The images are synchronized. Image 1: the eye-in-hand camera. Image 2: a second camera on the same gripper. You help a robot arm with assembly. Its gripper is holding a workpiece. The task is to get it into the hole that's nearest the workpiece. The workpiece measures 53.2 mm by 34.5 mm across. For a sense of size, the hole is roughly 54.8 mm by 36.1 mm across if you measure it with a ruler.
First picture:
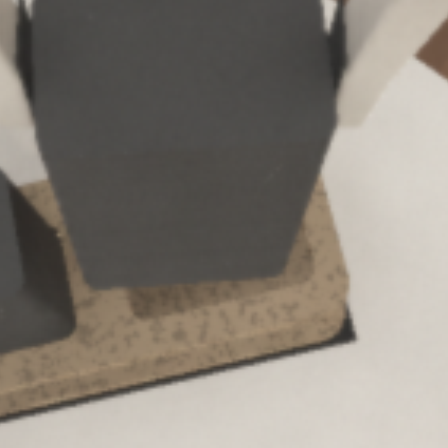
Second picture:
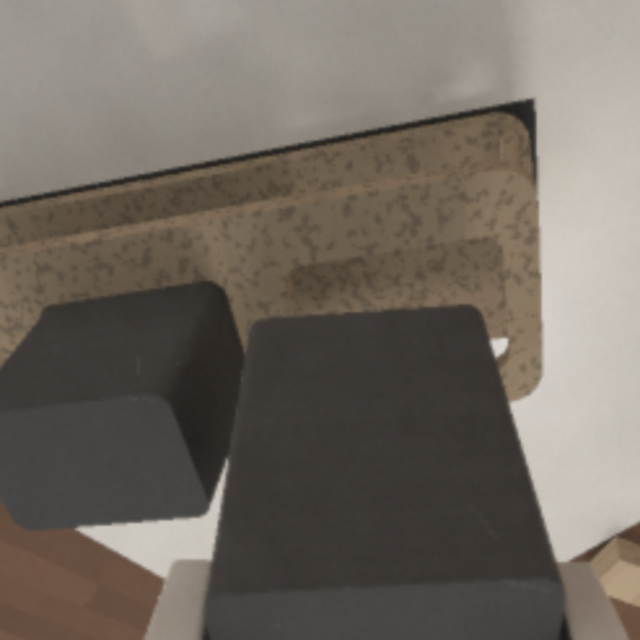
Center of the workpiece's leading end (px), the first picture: (181, 221)
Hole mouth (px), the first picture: (211, 243)
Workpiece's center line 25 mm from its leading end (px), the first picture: (181, 188)
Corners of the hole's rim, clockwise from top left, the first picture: (109, 209), (288, 165), (318, 280), (132, 323)
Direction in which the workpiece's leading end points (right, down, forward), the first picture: [0.00, 0.28, 0.96]
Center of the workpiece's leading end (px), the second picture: (367, 380)
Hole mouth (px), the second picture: (398, 320)
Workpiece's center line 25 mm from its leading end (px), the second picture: (371, 439)
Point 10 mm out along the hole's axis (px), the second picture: (396, 339)
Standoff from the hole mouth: 27.6 mm
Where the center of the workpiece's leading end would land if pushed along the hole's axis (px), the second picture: (377, 325)
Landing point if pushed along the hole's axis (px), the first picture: (192, 249)

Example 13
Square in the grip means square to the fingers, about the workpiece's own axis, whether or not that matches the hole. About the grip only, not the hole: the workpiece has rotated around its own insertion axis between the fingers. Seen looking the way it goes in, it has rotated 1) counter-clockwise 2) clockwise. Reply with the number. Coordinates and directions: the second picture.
1

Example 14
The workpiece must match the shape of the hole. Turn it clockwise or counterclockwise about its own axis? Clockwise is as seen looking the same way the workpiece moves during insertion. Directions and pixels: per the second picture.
Counterclockwise

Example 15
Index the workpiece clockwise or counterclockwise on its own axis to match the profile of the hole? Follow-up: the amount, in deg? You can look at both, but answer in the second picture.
8° counterclockwise

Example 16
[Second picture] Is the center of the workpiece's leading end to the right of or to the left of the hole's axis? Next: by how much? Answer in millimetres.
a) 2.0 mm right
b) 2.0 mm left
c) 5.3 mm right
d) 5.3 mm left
d

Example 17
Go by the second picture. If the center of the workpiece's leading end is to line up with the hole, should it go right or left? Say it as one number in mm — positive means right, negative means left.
+5.3

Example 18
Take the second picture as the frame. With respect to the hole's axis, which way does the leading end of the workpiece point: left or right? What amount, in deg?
7° left

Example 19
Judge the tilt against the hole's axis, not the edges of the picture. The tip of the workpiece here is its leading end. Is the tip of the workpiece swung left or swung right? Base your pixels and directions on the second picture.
It's swung left.

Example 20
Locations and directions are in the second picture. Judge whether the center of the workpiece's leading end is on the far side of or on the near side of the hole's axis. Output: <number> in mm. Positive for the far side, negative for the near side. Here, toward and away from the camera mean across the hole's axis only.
+2.1

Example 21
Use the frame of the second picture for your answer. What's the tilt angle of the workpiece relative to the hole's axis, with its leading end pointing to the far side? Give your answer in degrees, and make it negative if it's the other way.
+2

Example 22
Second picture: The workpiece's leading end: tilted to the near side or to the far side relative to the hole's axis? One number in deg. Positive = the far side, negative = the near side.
+2
